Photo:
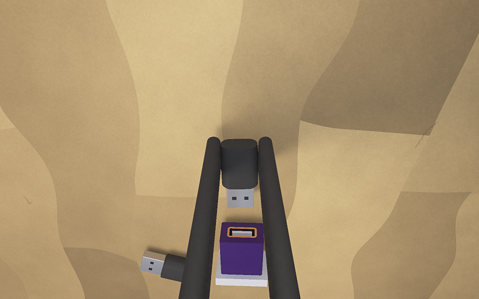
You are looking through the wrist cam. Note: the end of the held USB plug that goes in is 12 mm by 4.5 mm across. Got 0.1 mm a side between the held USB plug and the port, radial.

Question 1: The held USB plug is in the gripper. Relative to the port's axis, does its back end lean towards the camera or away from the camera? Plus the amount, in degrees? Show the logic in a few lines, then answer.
If it were straight, the held USB plug would be seen about 49° from end-on
It's seen about 49° from end-on
Its back end leans 49 - 49 = 0°
=> 0°
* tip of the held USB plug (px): (240, 204)
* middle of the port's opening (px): (242, 232)
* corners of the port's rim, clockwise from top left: (229, 228), (254, 229), (254, 236), (229, 235)
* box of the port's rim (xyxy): [229, 228, 254, 236]
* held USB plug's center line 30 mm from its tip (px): (239, 148)
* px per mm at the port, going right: 2.1
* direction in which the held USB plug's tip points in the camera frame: [0.02, 0.86, 0.51]
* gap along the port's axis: 17.2 mm
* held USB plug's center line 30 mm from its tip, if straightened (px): (240, 148)
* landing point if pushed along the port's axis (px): (240, 232)
